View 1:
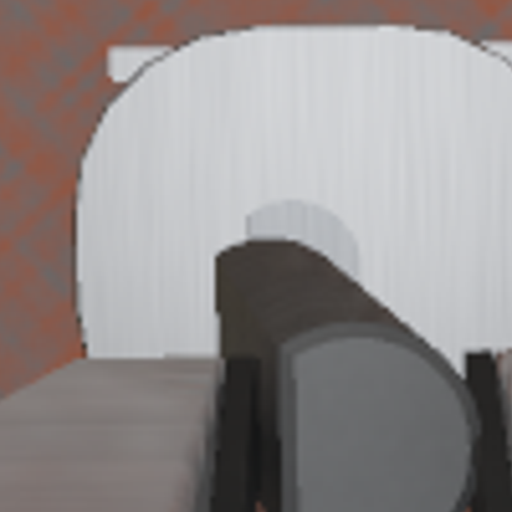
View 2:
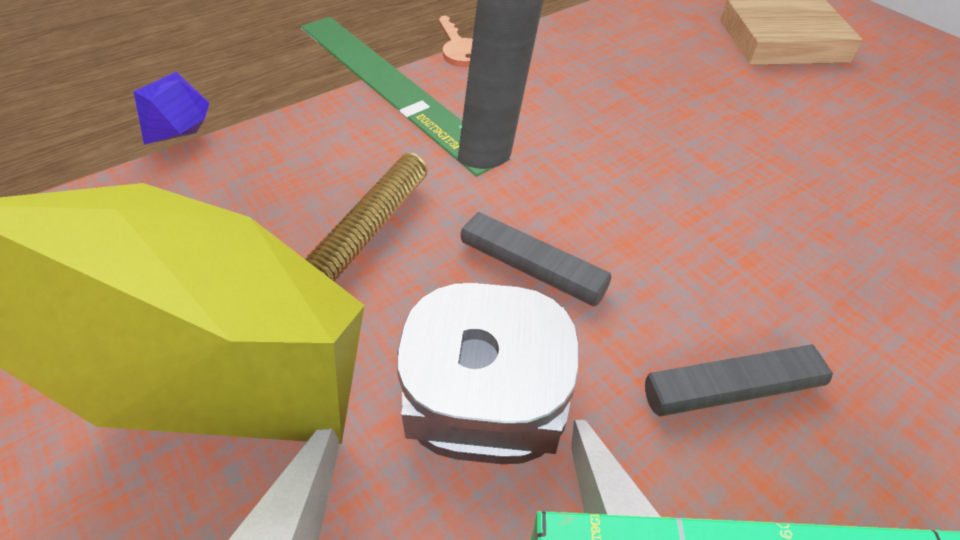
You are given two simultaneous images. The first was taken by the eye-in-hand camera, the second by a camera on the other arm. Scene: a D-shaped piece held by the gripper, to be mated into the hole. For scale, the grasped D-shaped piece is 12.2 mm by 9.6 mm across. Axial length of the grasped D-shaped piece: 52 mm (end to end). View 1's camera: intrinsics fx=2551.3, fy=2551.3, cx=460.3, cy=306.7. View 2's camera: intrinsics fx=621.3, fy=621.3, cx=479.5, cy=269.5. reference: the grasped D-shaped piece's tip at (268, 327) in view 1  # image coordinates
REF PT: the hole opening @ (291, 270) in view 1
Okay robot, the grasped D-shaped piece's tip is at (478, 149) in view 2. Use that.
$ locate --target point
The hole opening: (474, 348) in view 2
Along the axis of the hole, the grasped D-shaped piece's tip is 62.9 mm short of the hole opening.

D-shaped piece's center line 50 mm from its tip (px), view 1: (352, 447)
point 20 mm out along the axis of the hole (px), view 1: (285, 290)
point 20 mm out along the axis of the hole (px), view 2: (475, 300)
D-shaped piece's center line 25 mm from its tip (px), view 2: (498, 22)
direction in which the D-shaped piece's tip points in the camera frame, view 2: [-0.13, 0.64, 0.76]
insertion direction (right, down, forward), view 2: [-0.02, 0.66, 0.75]
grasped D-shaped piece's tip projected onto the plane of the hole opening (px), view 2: (475, 343)
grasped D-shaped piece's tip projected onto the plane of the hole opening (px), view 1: (291, 254)
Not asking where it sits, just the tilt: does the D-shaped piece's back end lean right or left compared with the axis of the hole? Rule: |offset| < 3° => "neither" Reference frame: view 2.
right
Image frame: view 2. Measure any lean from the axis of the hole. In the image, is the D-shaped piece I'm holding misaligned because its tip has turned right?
No
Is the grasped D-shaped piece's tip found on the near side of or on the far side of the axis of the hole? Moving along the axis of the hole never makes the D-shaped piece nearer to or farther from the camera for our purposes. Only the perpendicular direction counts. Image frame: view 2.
far side
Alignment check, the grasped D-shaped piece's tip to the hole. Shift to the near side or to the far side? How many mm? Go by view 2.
near side, 1.4 mm
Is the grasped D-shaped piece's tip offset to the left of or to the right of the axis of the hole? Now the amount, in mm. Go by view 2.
right, 0.1 mm
